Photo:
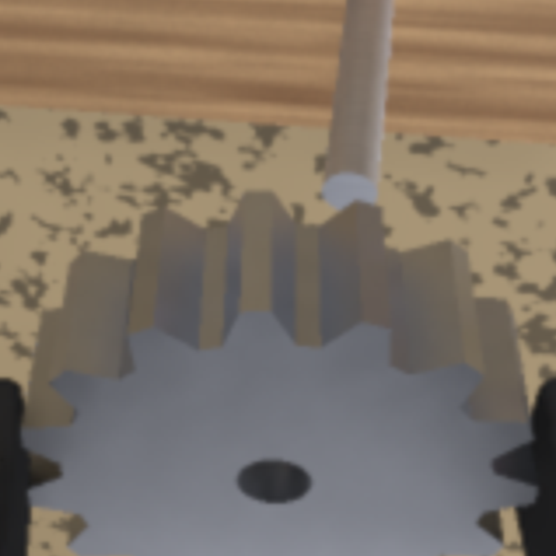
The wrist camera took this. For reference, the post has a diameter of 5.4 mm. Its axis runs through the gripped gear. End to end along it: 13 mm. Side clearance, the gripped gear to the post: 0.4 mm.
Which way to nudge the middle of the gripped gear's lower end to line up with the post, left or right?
right

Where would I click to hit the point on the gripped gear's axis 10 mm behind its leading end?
(274, 455)

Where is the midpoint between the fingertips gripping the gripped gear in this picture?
(275, 434)

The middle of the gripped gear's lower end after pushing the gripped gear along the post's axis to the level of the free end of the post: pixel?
(297, 211)

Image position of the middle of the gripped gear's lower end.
(275, 360)

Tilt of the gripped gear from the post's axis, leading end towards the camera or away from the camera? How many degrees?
away, 0.9°

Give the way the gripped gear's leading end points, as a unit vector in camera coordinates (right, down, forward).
[0.07, -0.65, 0.76]

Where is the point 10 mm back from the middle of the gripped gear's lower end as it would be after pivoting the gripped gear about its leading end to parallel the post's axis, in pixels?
(261, 454)

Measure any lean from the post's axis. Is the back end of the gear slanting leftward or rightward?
It slants rightward.

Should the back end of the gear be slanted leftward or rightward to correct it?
It should be slanted leftward.

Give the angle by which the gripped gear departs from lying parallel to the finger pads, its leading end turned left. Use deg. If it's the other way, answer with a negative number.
-3.8

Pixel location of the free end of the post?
(349, 192)

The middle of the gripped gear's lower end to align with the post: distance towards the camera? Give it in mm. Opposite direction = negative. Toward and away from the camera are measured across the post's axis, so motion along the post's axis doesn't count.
3.5

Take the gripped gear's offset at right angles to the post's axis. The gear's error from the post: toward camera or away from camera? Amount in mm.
Away from camera, 3.5 mm.
